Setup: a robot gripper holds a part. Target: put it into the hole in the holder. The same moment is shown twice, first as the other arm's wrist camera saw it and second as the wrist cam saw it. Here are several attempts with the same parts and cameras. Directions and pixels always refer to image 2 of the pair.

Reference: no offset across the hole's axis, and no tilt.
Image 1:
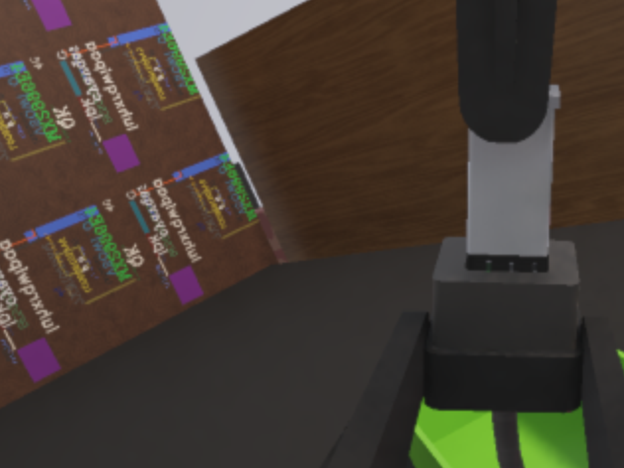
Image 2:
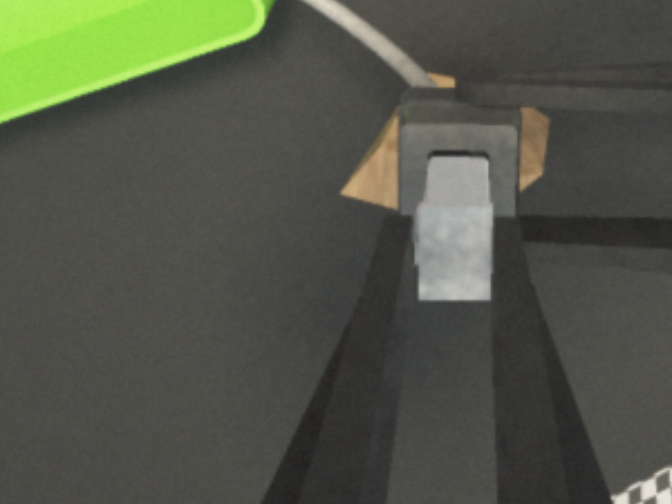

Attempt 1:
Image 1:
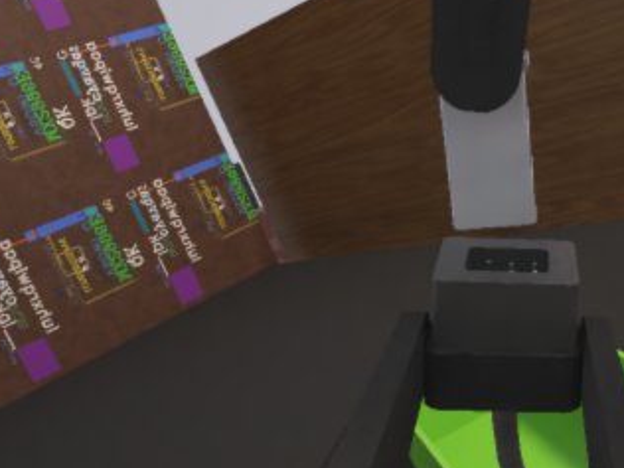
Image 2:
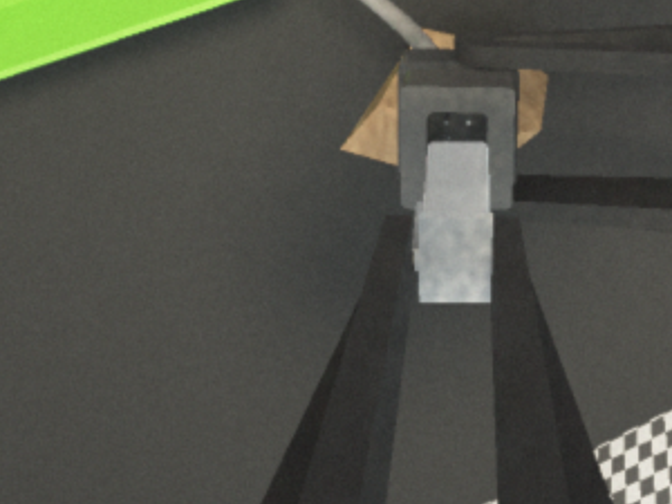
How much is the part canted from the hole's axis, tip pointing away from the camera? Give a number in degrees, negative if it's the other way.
-7
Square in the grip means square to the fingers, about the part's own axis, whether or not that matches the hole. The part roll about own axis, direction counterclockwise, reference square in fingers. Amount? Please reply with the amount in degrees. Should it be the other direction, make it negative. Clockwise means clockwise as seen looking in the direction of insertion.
0
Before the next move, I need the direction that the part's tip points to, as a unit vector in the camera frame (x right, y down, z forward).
[-0.05, -0.39, 0.92]
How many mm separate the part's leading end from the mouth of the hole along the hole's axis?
8 mm
